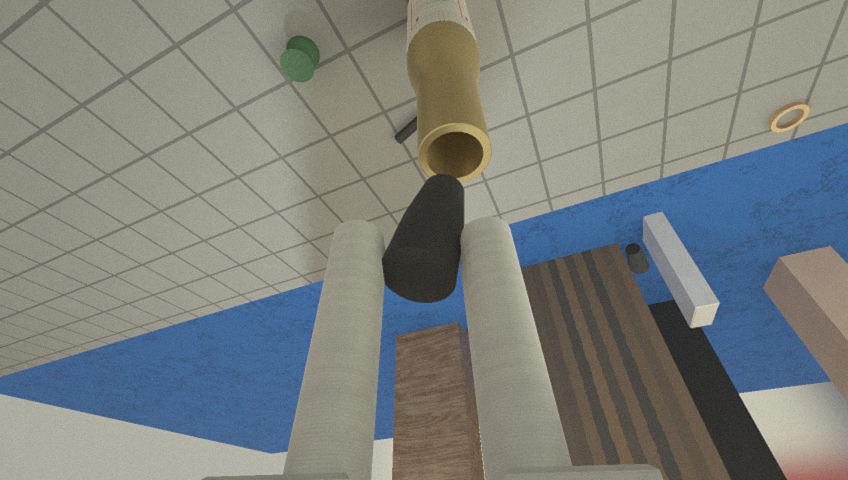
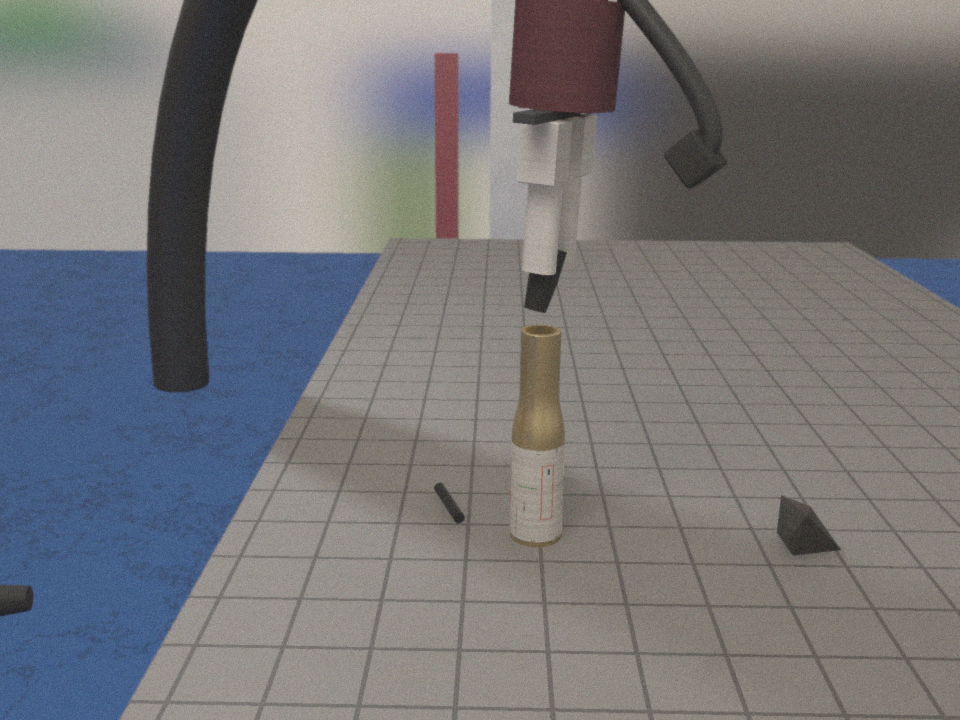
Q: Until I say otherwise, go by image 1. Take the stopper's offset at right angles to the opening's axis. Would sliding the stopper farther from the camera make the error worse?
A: Yes
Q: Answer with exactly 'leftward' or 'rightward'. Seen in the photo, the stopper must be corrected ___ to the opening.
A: rightward
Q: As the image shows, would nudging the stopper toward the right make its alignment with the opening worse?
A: No
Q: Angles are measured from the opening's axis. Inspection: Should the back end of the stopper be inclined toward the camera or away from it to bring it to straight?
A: The back end should be inclined 11° away from the camera.
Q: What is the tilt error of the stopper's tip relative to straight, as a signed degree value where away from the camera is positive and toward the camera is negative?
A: +11°
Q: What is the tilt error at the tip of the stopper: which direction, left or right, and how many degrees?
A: Right, 12°
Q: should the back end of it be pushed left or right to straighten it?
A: right
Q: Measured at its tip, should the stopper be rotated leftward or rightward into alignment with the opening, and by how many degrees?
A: Leftward, 12°
